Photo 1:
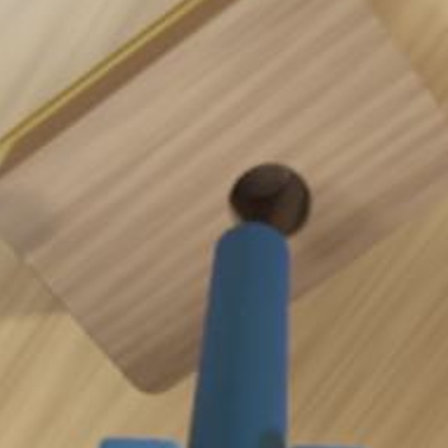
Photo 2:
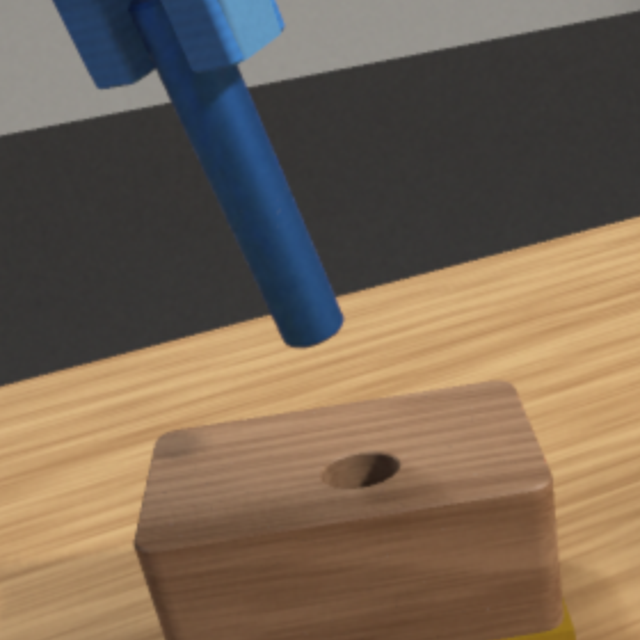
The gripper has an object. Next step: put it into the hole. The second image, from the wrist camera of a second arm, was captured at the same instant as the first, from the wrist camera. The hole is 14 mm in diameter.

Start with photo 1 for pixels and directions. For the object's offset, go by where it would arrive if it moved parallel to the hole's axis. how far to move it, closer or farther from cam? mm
farther, 1.8 mm
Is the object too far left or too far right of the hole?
left
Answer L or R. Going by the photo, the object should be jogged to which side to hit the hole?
R
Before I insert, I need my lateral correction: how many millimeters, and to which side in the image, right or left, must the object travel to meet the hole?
4.3 mm, right
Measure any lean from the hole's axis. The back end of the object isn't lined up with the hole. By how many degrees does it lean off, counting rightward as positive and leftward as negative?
-9°
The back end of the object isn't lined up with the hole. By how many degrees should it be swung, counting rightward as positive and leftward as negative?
+9°
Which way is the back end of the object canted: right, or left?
It's canted left.
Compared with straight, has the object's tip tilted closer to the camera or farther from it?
Closer to the camera.
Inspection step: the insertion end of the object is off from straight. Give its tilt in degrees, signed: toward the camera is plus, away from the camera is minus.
10°
